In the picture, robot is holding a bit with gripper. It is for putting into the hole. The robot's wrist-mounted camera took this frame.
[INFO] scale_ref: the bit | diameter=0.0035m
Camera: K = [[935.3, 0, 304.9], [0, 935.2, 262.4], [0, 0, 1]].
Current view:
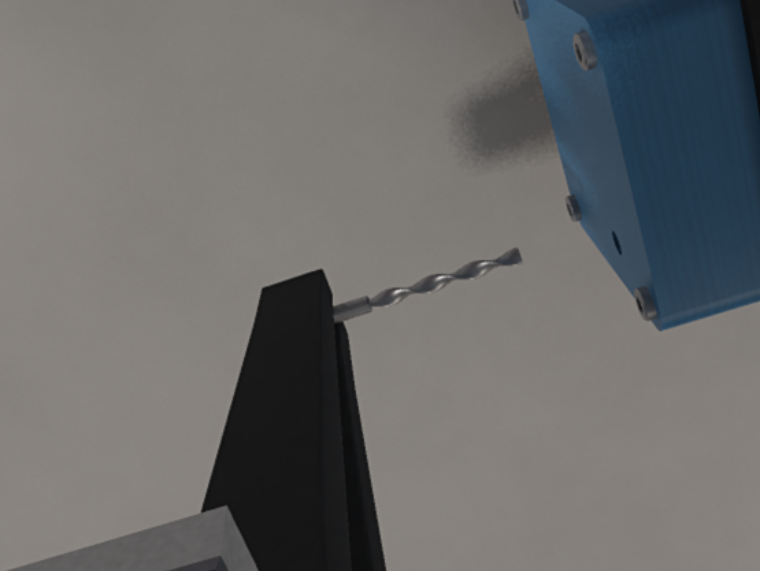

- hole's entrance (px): (616, 243)
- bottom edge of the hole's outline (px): (621, 255)
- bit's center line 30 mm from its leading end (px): (375, 301)
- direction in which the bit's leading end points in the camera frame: [0.94, -0.31, -0.14]
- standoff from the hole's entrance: 18.4 mm
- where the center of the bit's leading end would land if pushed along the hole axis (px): (612, 225)

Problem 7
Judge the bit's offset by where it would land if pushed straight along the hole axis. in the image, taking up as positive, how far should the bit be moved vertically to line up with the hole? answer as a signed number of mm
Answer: -3.4 mm

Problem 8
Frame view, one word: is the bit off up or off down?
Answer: up
